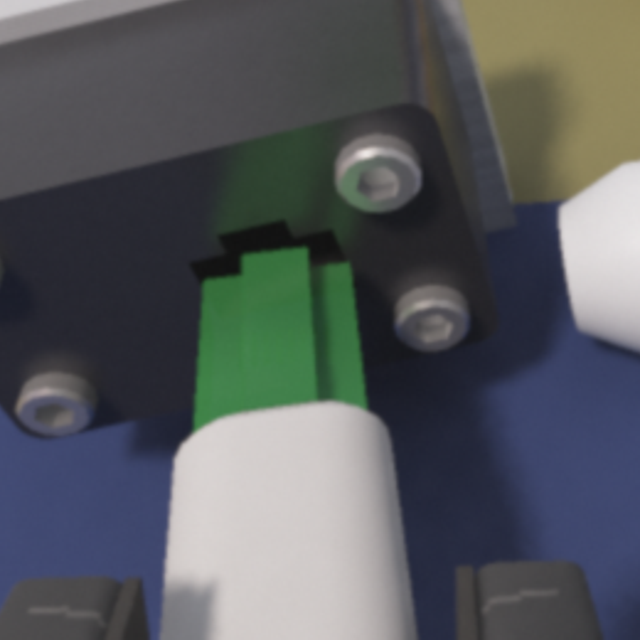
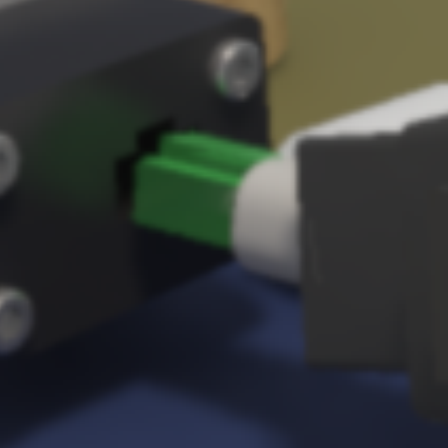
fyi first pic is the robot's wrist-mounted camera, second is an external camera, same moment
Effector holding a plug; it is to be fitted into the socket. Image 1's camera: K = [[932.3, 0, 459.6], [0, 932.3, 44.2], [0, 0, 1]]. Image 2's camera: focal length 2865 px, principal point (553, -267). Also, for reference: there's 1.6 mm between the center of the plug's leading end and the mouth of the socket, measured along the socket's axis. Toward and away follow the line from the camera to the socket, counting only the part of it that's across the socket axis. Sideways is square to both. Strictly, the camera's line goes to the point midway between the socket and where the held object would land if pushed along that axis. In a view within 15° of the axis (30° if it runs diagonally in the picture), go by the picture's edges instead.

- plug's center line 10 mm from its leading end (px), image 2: (239, 202)
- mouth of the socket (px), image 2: (158, 173)
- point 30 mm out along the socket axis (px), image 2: (352, 238)
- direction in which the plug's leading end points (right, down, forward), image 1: [-0.18, -0.52, 0.84]
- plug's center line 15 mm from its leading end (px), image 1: (285, 458)

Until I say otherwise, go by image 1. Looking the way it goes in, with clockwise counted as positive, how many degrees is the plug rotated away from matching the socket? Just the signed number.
+14

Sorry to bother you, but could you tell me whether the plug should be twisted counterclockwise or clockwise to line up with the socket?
Counterclockwise
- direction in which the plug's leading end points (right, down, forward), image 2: [-0.81, -0.10, 0.57]

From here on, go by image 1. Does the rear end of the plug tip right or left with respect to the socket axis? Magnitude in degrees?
5° right

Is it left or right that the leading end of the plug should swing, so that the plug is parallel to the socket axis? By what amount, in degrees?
5° right
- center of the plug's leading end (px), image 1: (281, 298)

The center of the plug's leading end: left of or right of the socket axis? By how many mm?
1 mm right

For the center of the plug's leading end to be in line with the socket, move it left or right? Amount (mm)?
1 mm left
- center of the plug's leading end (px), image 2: (171, 185)
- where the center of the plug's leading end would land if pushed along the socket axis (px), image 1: (282, 283)
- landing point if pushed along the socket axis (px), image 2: (161, 181)
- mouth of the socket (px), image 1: (274, 275)

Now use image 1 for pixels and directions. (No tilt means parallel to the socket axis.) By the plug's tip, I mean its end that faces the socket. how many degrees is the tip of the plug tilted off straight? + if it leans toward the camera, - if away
-2°

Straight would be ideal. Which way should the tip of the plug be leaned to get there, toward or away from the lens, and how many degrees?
Toward the lens, 2°

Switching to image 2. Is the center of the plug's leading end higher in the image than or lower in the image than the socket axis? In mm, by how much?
1 mm lower

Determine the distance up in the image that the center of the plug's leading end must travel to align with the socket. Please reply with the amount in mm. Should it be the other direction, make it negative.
1
